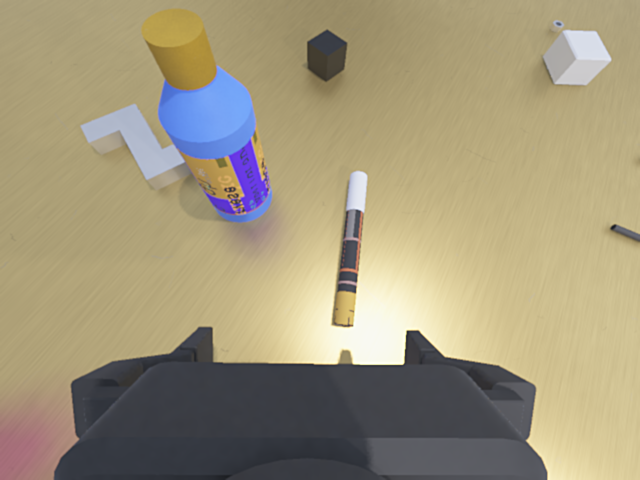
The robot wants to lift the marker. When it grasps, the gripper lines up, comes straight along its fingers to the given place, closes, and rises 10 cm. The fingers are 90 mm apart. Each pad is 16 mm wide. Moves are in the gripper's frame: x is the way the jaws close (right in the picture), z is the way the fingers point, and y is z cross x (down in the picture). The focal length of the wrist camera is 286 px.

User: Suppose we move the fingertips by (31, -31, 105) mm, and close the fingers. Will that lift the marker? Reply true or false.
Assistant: false
